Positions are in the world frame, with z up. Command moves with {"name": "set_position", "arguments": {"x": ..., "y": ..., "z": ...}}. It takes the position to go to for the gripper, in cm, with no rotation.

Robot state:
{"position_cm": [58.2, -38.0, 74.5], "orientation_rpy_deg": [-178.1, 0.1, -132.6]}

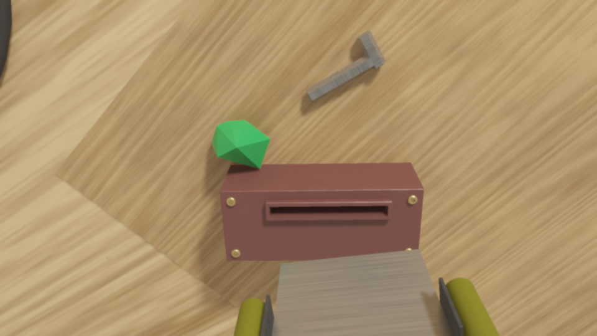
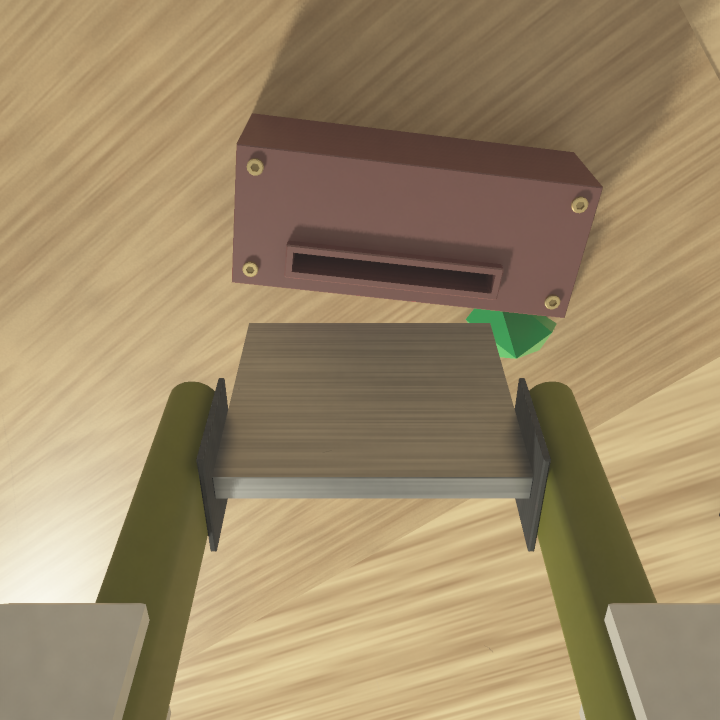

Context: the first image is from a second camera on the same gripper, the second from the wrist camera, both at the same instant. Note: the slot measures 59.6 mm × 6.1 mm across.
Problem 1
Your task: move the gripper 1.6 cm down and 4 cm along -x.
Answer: {"name": "set_position", "arguments": {"x": 54.2, "y": -38.0, "z": 72.9}}
